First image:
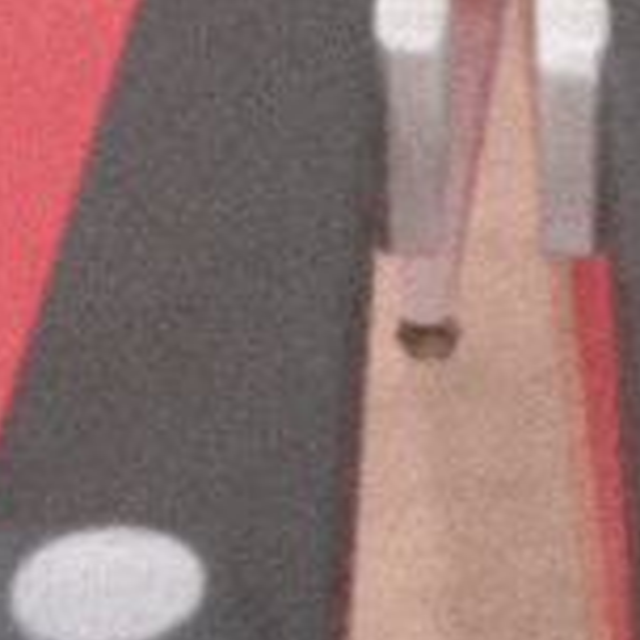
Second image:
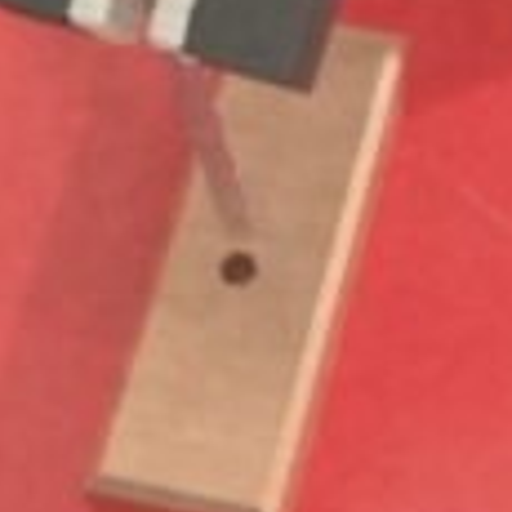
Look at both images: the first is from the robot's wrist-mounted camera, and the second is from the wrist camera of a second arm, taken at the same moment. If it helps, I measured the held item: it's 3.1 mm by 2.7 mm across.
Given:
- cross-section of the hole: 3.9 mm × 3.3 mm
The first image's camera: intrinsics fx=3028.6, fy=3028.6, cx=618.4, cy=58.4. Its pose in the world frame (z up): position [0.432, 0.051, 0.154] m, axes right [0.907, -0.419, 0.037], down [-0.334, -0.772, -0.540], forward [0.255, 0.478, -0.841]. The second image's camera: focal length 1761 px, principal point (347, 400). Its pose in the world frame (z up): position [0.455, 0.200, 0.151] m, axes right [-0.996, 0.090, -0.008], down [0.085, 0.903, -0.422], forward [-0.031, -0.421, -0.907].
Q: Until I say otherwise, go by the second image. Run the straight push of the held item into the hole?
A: Not yet. Swing the held item's back end 6° right, pivoting on its tip. Twist it 5° counterclockwise, as seen from its back end. Move the held item 0.6 mm left and 0.9 mm closer to the camera. Then push it straight in.
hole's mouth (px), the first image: (429, 332)
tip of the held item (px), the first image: (424, 302)
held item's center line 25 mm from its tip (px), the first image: (470, 23)
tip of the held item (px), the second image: (240, 229)
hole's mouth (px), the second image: (238, 268)
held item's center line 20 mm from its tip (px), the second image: (197, 99)
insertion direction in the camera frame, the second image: [0.01, 0.42, 0.91]
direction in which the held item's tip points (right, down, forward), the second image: [0.11, 0.42, 0.90]
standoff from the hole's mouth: 5.4 mm
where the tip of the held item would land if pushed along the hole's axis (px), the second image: (243, 259)
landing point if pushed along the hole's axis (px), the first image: (426, 350)
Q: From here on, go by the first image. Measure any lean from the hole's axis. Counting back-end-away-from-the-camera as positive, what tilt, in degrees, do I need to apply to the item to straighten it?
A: -2 degrees
